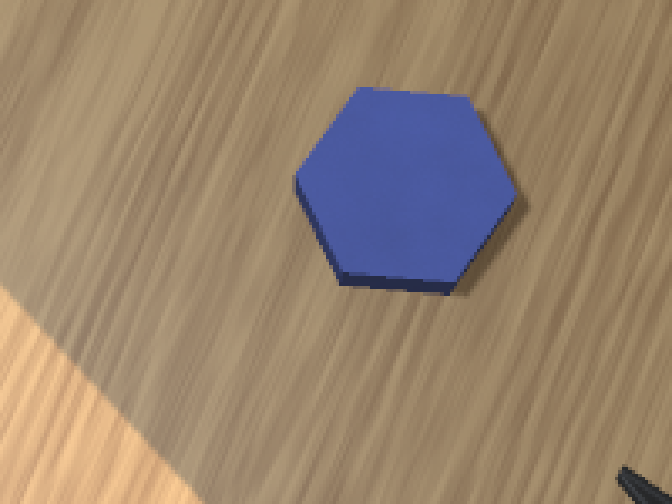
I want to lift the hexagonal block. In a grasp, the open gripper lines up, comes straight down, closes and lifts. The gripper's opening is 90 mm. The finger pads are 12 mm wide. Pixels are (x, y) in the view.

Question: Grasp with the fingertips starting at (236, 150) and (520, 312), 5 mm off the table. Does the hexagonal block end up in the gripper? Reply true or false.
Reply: true
